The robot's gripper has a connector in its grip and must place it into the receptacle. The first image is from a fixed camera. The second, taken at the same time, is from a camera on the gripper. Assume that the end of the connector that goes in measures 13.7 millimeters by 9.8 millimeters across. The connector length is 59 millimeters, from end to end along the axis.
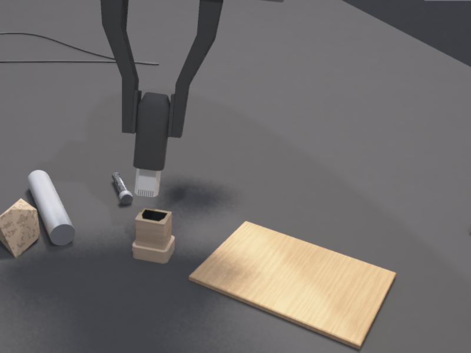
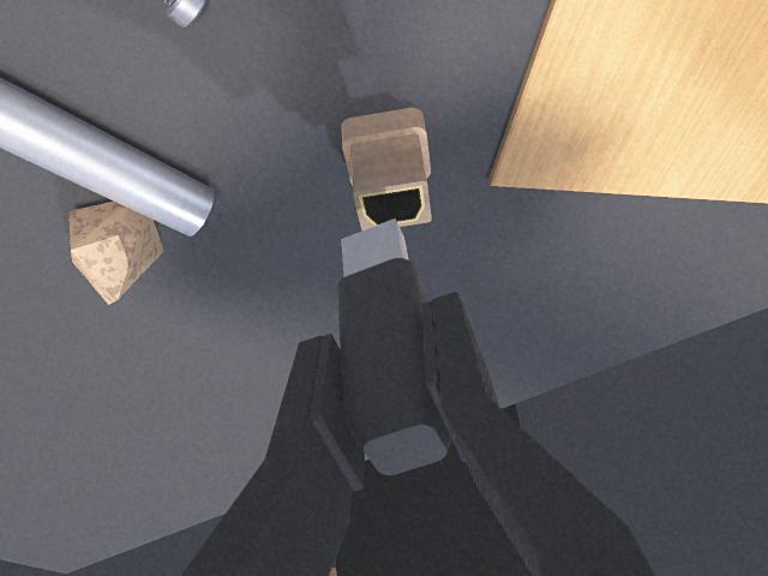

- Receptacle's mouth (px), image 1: [153, 215]
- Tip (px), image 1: [146, 193]
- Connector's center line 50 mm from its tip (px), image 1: [154, 111]
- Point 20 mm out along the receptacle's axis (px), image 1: [153, 186]
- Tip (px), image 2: [375, 243]
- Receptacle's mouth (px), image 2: [393, 207]
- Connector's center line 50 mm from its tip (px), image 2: [399, 408]
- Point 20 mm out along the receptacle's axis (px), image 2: [400, 267]
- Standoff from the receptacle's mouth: 13.2 mm
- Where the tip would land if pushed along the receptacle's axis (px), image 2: [372, 205]
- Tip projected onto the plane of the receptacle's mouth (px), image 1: [146, 212]
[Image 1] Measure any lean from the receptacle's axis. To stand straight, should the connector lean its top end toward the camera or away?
toward
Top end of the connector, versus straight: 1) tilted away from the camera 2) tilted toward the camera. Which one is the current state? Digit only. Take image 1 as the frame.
1
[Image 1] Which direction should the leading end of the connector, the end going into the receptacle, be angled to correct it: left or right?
right
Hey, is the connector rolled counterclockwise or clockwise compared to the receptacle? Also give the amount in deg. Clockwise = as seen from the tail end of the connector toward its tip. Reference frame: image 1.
Counterclockwise, 12.6°
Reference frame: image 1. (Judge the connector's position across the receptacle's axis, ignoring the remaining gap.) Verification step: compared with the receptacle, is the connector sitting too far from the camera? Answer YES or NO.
YES
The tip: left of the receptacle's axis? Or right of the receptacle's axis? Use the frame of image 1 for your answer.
Left
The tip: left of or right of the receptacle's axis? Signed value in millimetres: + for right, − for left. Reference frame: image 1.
-4.1
